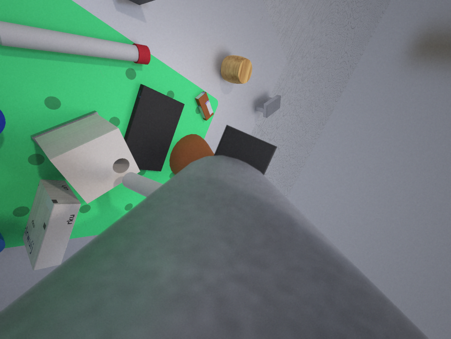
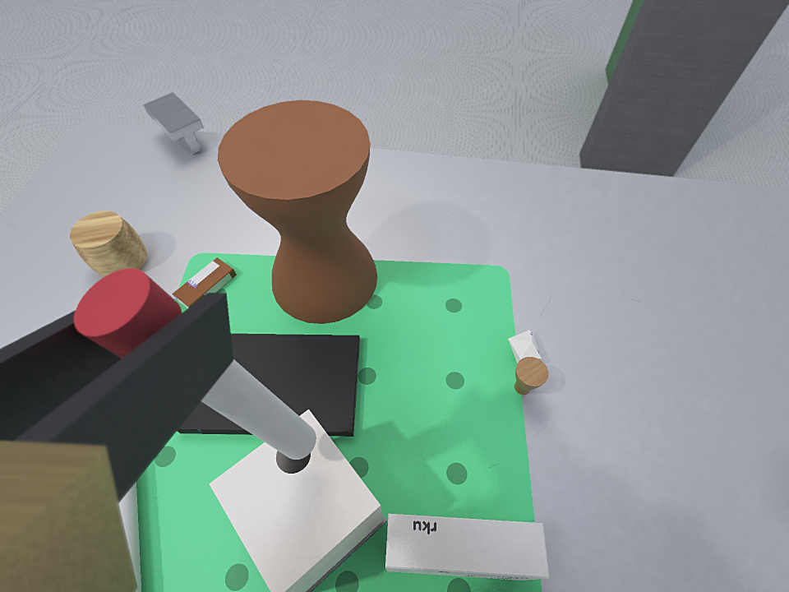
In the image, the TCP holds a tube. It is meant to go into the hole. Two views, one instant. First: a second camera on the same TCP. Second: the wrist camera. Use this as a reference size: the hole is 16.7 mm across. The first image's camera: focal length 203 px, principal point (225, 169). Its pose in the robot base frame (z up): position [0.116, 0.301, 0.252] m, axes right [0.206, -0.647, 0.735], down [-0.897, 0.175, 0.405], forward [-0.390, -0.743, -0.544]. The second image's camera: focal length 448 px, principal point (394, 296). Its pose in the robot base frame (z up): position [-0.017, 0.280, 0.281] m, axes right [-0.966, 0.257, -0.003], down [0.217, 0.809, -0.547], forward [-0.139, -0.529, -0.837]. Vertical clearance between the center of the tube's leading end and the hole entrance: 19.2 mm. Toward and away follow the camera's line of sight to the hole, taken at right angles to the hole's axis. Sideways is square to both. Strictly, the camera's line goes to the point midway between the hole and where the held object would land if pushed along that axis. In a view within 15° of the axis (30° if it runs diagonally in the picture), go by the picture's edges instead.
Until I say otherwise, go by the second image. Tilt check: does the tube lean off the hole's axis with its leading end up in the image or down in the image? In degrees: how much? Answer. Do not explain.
down, 1 degree
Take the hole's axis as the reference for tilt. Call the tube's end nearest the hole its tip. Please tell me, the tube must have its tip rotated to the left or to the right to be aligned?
To the left.
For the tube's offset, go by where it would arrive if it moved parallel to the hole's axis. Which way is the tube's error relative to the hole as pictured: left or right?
Right
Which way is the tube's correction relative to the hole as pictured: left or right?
Left
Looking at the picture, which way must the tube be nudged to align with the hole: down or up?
Down
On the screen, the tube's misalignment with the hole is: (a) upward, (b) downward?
(a) upward
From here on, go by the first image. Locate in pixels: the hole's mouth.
(121, 165)
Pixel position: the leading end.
(129, 179)
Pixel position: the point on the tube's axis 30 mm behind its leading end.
(147, 187)
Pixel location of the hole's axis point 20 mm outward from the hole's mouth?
(130, 174)
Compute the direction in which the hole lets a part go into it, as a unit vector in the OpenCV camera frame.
[-0.73, -0.40, 0.54]
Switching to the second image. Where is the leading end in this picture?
(300, 441)
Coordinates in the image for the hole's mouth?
(293, 455)
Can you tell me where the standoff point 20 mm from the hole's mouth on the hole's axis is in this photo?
(284, 444)
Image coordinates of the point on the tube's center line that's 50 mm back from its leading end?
(246, 401)
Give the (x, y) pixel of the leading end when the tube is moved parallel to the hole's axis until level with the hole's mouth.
(307, 452)
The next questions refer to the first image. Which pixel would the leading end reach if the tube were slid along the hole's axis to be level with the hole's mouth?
(120, 171)
